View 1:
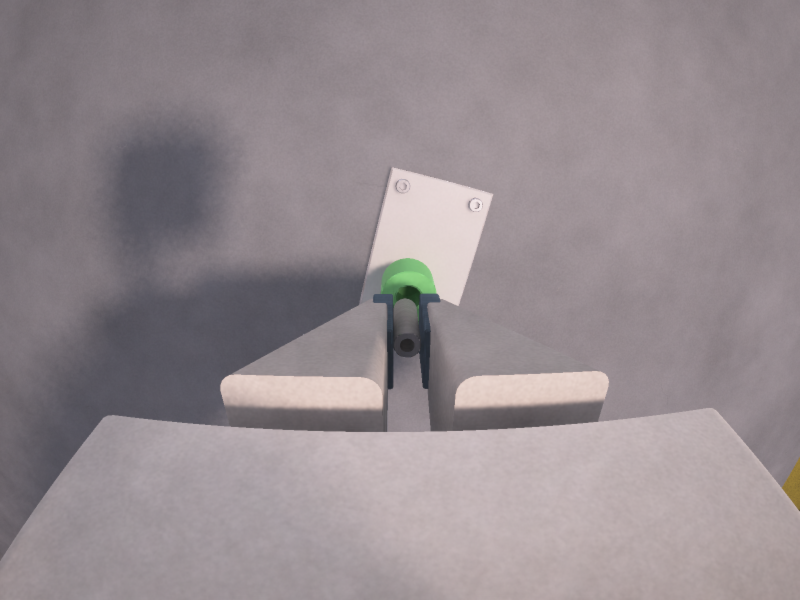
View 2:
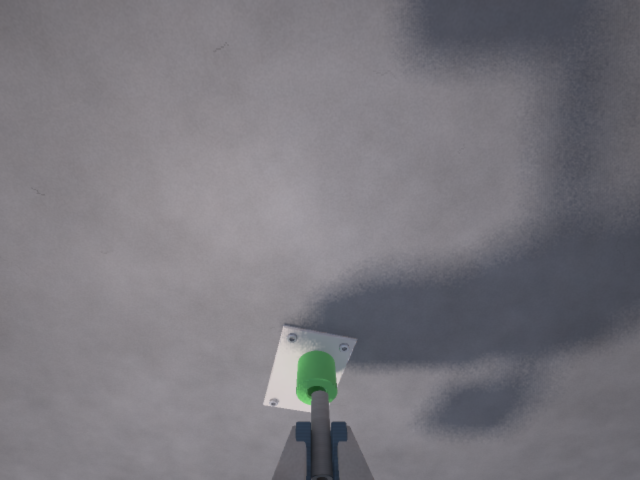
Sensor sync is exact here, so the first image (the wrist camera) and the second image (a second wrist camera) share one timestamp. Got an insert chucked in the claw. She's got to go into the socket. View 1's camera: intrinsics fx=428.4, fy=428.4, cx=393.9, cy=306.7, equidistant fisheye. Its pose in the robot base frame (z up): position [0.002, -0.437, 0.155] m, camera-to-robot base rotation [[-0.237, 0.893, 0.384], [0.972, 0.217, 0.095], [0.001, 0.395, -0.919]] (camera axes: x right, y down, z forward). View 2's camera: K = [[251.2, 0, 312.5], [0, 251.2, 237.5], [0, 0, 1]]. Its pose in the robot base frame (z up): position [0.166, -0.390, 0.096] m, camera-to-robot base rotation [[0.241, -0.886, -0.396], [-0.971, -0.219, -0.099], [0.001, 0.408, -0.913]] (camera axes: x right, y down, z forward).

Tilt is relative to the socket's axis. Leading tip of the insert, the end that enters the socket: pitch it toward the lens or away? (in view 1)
Toward the lens

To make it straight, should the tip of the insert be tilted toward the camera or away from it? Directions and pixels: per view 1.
The tip should be tilted 4° toward the camera.

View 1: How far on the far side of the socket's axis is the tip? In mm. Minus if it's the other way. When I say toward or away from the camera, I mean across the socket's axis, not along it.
2.6

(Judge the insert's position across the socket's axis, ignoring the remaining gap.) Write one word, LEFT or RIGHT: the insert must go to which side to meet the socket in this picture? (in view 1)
RIGHT
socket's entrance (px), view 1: (408, 298)
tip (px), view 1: (405, 309)
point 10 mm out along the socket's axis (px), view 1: (409, 310)
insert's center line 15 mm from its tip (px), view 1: (406, 326)
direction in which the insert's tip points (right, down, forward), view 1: [0.00, -0.34, 0.94]
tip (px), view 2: (319, 395)
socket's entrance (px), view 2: (316, 393)
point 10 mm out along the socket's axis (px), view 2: (317, 415)
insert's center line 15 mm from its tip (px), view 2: (320, 433)
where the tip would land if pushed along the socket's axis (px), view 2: (319, 389)
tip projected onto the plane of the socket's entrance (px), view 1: (404, 305)

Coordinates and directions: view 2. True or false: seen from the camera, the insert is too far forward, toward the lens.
True

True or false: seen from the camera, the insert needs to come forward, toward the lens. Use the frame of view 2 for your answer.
False
